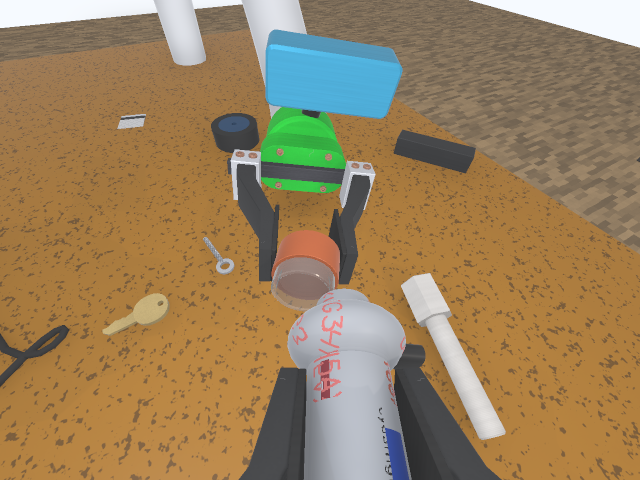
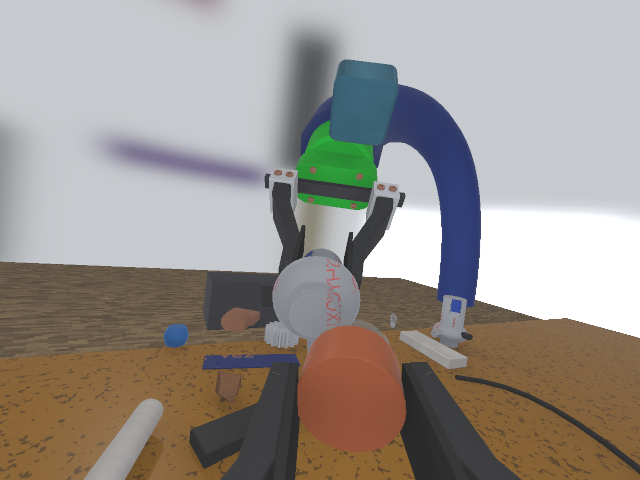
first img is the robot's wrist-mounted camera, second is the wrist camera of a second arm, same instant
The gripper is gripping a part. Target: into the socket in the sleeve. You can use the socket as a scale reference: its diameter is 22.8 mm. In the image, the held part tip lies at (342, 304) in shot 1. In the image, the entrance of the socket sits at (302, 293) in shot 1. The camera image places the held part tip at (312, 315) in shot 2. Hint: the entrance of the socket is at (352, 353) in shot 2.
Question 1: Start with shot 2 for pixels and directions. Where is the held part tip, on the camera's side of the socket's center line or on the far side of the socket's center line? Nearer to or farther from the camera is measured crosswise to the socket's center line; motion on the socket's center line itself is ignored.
camera's side

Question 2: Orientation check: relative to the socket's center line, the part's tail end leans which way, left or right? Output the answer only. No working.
left

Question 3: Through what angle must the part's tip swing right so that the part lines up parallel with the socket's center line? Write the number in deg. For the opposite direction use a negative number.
-6
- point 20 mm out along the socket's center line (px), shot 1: (294, 336)
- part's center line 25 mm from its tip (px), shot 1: (348, 372)
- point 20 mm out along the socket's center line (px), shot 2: (355, 325)
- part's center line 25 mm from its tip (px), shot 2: (317, 290)
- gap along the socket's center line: 9 mm
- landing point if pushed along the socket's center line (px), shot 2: (308, 327)
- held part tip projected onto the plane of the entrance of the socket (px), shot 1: (343, 286)

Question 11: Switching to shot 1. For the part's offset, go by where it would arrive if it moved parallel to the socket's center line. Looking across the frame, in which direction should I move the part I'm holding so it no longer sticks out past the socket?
To the left.
